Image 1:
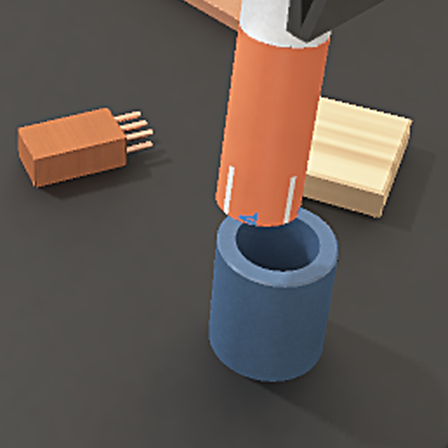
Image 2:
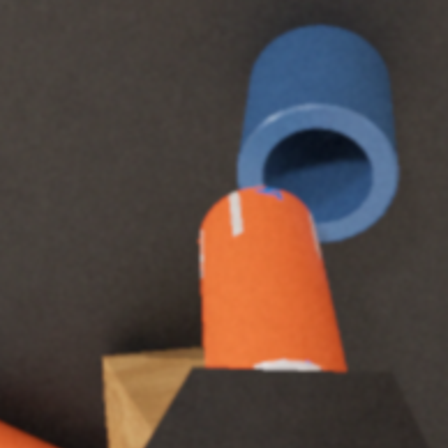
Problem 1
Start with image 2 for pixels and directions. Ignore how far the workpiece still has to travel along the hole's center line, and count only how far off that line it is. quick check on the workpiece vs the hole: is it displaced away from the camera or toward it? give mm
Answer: away from the camera, 1 mm
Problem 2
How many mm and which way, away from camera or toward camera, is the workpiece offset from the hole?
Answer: 1 mm away from the camera.
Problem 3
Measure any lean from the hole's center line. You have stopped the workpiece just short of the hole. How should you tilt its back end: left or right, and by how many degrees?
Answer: Left, 7°
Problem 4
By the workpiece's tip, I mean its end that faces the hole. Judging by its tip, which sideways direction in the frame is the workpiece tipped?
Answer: Left
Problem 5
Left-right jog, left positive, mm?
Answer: -7 mm
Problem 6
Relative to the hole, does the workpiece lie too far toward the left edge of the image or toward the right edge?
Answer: It lies too far toward the left edge.
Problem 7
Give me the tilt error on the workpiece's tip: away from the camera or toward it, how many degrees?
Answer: Away from the camera, 4°
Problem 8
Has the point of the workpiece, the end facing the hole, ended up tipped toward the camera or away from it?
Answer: Away from it
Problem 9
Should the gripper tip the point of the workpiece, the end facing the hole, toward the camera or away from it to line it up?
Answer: Toward the camera
